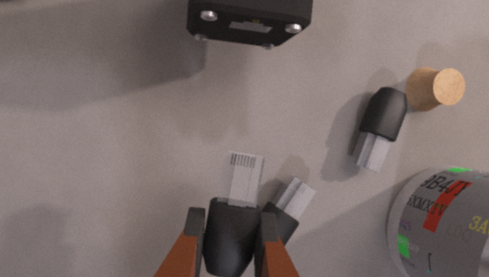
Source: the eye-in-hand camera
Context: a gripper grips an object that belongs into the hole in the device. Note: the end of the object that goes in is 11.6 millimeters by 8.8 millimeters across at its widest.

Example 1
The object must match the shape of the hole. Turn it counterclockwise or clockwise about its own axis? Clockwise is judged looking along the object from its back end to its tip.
Clockwise
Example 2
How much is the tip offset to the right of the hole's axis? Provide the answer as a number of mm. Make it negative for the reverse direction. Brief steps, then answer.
Tip at (244, 154), hole at (250, 27)
Gap along the axis ≈ 38.5 mm
Pushed straight in, it lands at (256, 23)
Its miss has a component of 6.1 px right
Scale that way ≈ 3.33 px/mm
Offset = 6.1 / 3.33 = 1.8 mm
=> 1.8
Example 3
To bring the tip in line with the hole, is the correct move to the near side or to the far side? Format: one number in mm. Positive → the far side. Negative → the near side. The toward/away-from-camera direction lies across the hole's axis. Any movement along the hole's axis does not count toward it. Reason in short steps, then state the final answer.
Tip at (244, 154), hole at (250, 27)
Gap along the axis ≈ 38.5 mm
Pushed straight in, it lands at (256, 23)
Its miss has a component of 4.5 px to the near side
Scale that way ≈ 0.85 px/mm
Offset = 4.5 / 0.85 = 5.3 mm
=> 5.3
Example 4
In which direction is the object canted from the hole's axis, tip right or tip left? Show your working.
Tip at (244, 154)
30 mm back along its center line: (227, 251)
If it were straight, that would be at (236, 252)
The difference has a component of 8.8 px left
At about 3.3 px/mm, that's 8.8 / 3.3 = 2.7 mm
Its back end leans asin(2.7 / 30) = 5° that way, so its tip points right
=> Right
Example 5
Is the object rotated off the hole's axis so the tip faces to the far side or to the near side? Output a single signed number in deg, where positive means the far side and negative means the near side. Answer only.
2
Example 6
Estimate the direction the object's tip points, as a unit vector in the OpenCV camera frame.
[0.18, -0.98, -0.03]
